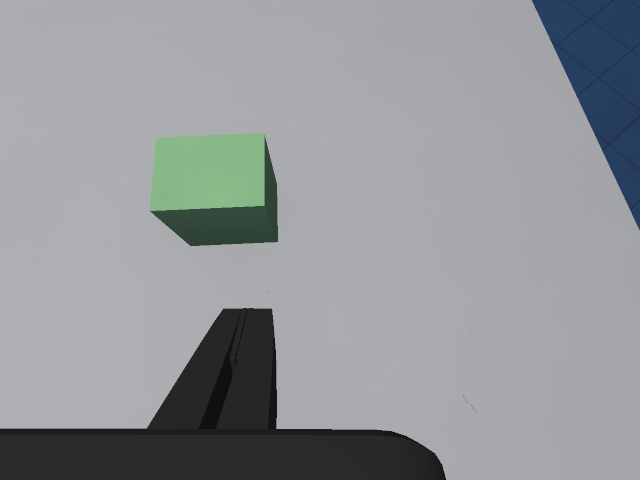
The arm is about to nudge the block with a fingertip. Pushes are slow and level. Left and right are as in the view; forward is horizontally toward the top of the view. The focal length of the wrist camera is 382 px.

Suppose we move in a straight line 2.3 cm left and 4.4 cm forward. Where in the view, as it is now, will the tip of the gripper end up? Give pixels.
(195, 200)

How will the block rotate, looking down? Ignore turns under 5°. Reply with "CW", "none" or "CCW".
CW

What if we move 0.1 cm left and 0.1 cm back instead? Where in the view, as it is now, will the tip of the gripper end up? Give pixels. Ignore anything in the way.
(246, 325)

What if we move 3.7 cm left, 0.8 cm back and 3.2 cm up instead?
(76, 340)

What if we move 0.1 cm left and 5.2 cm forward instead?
(255, 180)
